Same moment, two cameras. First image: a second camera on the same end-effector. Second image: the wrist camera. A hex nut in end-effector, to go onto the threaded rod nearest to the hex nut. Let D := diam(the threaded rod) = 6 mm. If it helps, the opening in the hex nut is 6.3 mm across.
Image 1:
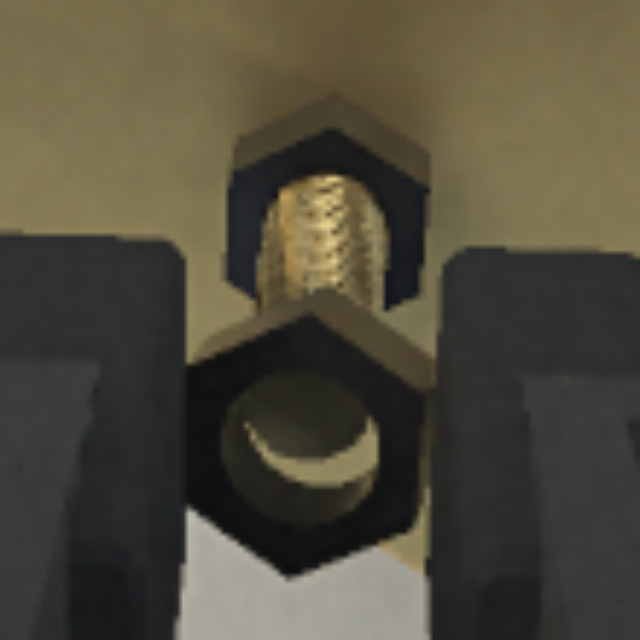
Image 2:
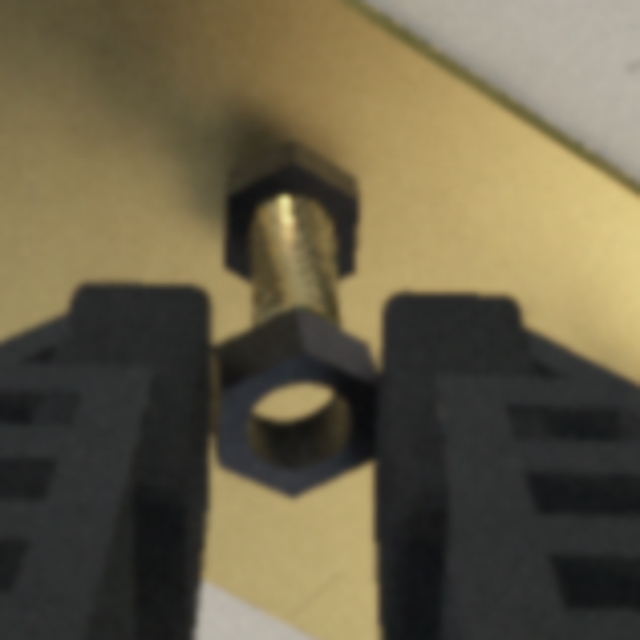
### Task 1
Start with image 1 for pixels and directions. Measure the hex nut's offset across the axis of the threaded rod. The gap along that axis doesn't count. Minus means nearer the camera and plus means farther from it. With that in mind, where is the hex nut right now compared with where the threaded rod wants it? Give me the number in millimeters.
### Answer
-0.9 mm
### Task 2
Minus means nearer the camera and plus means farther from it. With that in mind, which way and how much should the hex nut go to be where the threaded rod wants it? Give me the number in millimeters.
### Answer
+0.9 mm
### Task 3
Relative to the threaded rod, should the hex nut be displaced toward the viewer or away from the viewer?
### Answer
Away from the viewer
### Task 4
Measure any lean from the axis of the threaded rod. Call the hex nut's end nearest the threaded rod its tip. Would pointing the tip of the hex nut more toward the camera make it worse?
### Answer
No
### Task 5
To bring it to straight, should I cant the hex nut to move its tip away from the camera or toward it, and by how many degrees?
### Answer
Tip toward the camera, 9°
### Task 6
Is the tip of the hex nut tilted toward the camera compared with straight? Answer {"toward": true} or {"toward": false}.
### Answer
{"toward": false}
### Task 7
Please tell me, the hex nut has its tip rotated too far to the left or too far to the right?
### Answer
Too far to the right.
